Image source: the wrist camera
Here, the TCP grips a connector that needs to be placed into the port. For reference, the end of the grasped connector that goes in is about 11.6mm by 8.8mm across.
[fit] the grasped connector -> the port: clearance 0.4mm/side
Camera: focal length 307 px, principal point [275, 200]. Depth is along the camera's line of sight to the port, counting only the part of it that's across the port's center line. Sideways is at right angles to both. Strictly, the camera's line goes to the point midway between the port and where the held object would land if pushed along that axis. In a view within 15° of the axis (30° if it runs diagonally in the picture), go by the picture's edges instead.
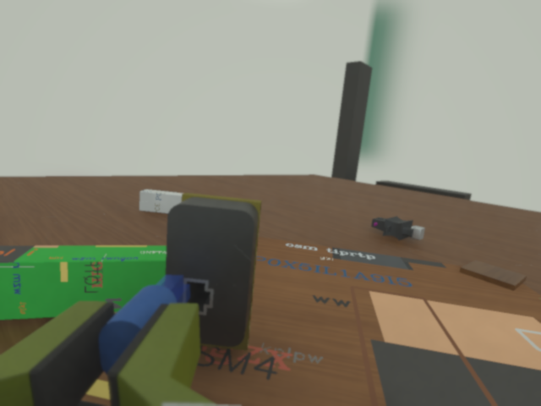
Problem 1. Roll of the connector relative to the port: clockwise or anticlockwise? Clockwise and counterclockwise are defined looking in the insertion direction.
Anticlockwise
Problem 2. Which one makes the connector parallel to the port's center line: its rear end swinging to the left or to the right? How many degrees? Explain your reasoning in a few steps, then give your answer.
Leading end at [175, 289]
10 mm back along its center line: [164, 303]
If it were straight, that would be at [164, 303]
The difference has a component of 0.4 px to the left
At about 3.01 px/mm, that's 0.4 / 3.01 = 0.1 mm
Its rear end leans asin(0.1 / 10) = 1° that way, so its leading end points to the right
Answer: Right, 1°
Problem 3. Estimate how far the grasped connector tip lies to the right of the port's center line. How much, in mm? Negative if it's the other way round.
-7.6
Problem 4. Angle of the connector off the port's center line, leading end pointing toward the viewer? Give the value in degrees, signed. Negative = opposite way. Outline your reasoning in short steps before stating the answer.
Leading end at [175, 289]
10 mm back along its center line: [164, 303]
If it were straight, that would be at [164, 303]
The difference has a component of 0.1 px toward the viewer
At about 2.71 px/mm, that's 0.1 / 2.71 = 0.0 mm
Its rear end leans asin(0.0 / 10) = 0° that way
Answer: 0
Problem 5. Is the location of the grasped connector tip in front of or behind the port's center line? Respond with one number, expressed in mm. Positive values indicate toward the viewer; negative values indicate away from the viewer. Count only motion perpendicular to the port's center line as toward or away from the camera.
2.0
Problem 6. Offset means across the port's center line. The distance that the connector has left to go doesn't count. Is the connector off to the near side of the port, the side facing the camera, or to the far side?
near
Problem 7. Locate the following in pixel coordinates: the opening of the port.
[195, 296]
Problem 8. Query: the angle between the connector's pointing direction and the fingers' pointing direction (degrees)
1°
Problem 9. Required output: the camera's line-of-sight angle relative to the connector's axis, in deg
32°
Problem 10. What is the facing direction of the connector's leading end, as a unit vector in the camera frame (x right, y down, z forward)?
[0.05, -0.16, 0.99]
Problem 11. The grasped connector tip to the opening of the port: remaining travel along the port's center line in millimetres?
6.6 mm
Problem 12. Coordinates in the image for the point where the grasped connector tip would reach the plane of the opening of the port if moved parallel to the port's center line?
[181, 282]
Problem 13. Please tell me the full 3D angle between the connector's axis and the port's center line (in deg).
1°
